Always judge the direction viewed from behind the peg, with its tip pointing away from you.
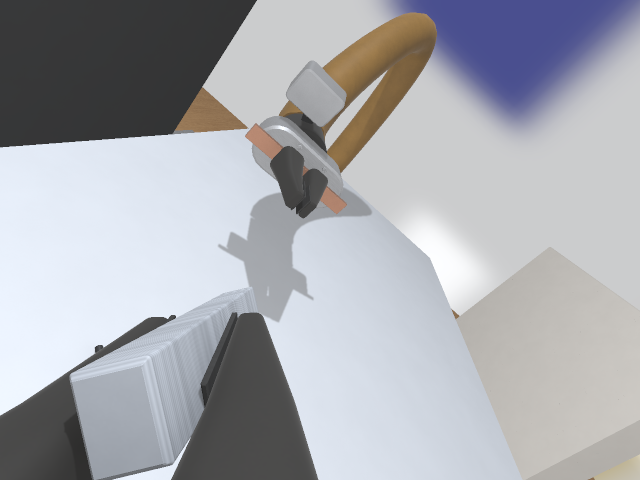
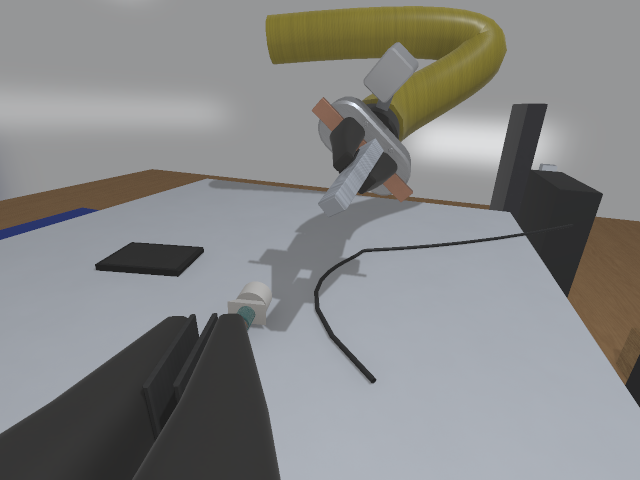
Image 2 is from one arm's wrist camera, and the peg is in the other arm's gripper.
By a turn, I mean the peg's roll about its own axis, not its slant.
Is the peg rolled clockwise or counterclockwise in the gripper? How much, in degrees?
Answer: 11° counterclockwise
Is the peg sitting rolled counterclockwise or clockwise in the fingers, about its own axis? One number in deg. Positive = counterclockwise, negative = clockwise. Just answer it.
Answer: 11
